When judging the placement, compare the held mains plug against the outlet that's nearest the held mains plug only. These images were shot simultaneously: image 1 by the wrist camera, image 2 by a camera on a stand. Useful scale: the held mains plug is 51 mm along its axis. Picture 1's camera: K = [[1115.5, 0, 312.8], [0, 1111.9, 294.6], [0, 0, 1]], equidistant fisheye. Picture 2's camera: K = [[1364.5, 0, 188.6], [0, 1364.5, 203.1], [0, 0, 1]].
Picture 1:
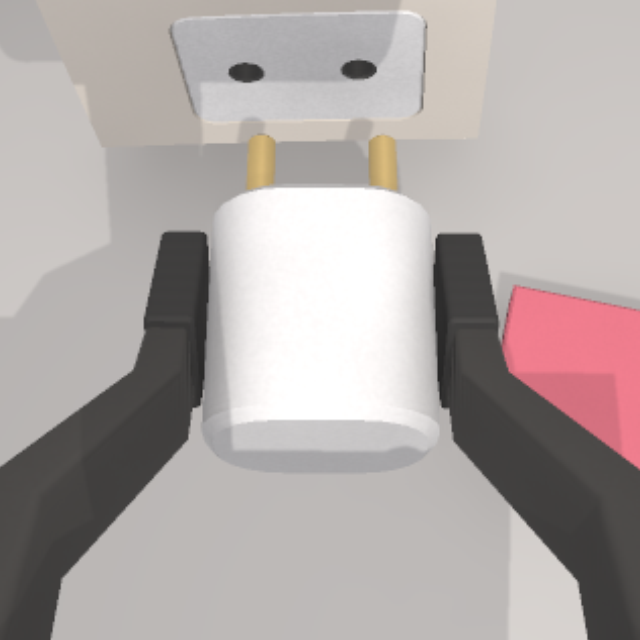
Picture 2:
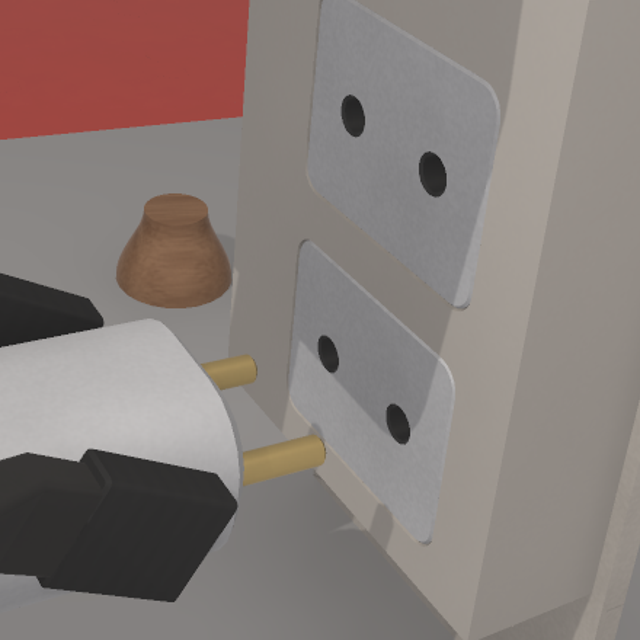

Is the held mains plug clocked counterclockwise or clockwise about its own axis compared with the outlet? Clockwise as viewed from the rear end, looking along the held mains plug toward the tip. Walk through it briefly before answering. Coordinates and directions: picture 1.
Across its tip, its midline runs from [248, 140] to [395, 140]
Matched to the outlet, that would run from [249, 142] to [395, 138]
So it's rolled about 3° clockwise
=> clockwise

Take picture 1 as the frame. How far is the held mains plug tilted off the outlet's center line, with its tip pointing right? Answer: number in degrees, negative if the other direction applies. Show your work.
Tip at [322, 140]
50 mm back along its center line: [320, 441]
If it were straight, that would be at [319, 448]
The difference has a component of 0.7 px right
At about 7.17 px/mm, that's 0.7 / 7.17 = 0.1 mm
Its rear end leans asin(0.1 / 50) = 0° that way
=> 0

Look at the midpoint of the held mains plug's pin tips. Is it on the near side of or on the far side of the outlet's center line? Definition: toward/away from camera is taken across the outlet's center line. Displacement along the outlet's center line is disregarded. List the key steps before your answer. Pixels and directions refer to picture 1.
Picture 1: tip at [322, 140], outlet at [302, 71]
Picture 2: tip at [284, 407], outlet at [361, 387]
Let g be the gap along the axis, d the offset away from picture 1's camera, and s the offset to the right in picture 1
s ≈ 3.4 mm
In picture 1 it looks 10.9 mm out along the axis: 0.83 g + 0.55 d - 0.01 s = 10.9
In picture 2 it looks -0.5 mm across the axis (down is positive): 0.68 d + 0.73 s = -0.5
Solving: g = 16.1 mm, d = -4.4 mm
=> near side

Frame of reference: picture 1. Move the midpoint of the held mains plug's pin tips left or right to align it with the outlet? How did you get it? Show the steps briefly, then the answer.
Tip at [322, 140], outlet at [302, 71]
Gap along the axis ≈ 16.0 mm
Pushed straight in, it lands at [322, 56]
Its miss has a component of 20.1 px right
Scale that way ≈ 6.0 px/mm
Offset = 20.1 / 6.0 = 3.4 mm
=> left

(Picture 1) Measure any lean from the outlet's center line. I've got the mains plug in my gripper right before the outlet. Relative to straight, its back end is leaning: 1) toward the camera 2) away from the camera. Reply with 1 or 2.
1

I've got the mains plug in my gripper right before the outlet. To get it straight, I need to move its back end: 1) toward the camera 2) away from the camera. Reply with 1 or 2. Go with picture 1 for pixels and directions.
2
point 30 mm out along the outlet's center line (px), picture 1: [299, 231]
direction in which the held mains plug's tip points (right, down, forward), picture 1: [0.01, -0.90, 0.44]
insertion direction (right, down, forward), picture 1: [0.01, -0.93, 0.38]
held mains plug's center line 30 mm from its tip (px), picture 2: [91, 453]
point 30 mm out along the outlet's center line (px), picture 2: [184, 441]
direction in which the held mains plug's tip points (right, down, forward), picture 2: [0.88, -0.14, 0.45]
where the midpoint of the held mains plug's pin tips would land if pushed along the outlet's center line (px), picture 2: [378, 379]

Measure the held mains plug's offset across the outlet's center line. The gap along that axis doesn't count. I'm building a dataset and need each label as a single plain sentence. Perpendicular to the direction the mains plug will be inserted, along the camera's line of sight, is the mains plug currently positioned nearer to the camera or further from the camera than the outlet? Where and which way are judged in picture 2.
It is positioned nearer to the camera.

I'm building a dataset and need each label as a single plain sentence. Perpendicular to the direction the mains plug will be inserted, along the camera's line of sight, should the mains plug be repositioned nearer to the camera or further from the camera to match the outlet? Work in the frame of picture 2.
It should be repositioned further from the camera.

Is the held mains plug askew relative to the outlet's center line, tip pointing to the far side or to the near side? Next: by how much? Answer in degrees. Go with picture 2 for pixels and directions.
far side, 3°
